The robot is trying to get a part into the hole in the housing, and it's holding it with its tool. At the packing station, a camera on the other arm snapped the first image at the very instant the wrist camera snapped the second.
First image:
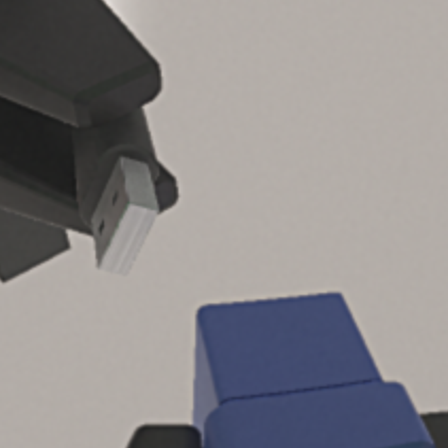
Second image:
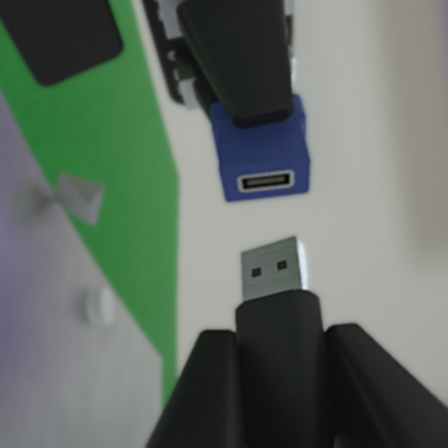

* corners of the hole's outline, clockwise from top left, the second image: (241, 178), (290, 172), (290, 184), (243, 189)
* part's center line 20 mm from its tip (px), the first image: (114, 164)
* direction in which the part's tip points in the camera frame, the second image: [-0.01, -0.69, 0.72]
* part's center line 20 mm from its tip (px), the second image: (279, 344)
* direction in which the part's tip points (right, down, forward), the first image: [0.17, 0.40, -0.90]
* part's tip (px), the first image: (127, 241)
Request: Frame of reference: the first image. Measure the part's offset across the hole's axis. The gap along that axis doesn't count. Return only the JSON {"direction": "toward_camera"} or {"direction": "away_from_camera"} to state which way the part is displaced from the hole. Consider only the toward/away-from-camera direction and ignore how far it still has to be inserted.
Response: {"direction": "toward_camera"}
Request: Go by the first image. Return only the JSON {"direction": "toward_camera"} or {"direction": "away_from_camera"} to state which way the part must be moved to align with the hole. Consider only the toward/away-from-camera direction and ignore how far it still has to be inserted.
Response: {"direction": "away_from_camera"}
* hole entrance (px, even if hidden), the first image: (263, 376)
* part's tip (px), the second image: (271, 248)
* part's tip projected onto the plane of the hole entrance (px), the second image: (259, 148)
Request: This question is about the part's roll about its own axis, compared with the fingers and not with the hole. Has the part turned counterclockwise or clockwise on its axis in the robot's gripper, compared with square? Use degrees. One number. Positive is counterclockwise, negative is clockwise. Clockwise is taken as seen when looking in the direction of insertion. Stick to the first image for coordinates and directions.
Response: 30
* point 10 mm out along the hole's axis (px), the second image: (270, 213)
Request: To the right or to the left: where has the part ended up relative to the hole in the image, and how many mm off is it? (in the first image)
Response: To the left, 12.5 mm
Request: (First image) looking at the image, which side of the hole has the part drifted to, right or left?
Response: left
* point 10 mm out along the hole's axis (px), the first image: (245, 318)
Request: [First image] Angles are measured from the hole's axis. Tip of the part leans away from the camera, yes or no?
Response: Yes
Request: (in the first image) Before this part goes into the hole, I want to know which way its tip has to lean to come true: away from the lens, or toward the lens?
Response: Toward the lens
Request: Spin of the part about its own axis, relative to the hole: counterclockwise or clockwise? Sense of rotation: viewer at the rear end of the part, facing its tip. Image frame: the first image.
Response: counterclockwise
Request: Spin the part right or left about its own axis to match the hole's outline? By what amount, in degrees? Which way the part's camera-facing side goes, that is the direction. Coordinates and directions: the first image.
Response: 23 deg left
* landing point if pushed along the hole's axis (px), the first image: (146, 381)
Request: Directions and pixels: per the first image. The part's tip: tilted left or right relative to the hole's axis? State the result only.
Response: right
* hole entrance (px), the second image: (266, 181)
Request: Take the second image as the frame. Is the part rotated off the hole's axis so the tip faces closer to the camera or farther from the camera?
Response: farther
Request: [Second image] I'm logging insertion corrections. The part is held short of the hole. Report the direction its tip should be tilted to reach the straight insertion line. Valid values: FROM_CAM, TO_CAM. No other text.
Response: TO_CAM
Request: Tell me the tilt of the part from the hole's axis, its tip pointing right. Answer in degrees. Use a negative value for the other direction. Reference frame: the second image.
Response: 2
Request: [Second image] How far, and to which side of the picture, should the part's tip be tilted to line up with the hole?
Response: 2° to the left
